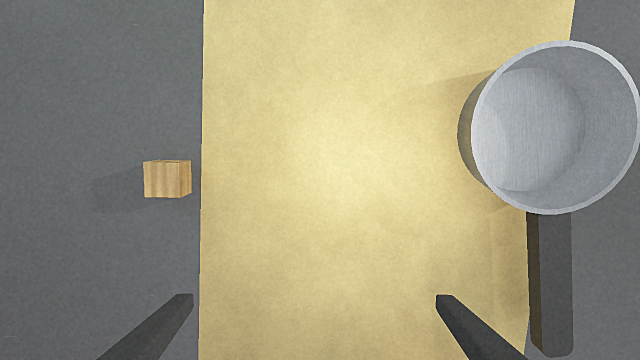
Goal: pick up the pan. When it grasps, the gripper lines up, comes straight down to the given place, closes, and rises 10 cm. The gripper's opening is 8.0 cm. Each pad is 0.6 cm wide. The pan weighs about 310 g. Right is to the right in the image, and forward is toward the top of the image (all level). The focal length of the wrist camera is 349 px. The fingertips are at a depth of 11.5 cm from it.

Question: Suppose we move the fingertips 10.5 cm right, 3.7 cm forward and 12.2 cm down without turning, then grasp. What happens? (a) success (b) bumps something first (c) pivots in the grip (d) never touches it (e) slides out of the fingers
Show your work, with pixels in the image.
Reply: Open fingertips: [413, 159] and [533, 160]
Their height above the table: 3.1 cm
Way in: clear.
The fingers overlap it by 0.7 cm from their tips.
Width at the pads: 0.7 cm
Once gripped, the pads press on it about 25° from head-on.
Weight: about 310 g
Center of mass: [534, 144], 5.1 cm horizontally from the middle of where it's gripped
That's more twist than the pads can resist.
Answer: c

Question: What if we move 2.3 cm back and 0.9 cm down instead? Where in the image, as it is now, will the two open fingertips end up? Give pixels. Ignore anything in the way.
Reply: [204, 348] and [424, 349]

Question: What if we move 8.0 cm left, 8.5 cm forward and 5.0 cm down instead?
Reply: [40, 63] and [223, 66]

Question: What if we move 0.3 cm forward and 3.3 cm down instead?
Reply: [220, 257] and [409, 258]

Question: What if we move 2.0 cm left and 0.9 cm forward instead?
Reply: [131, 274] and [376, 275]

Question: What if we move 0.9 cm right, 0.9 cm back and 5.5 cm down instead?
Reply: [251, 264] and [414, 264]

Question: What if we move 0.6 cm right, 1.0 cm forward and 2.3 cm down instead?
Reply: [229, 248] and [432, 249]
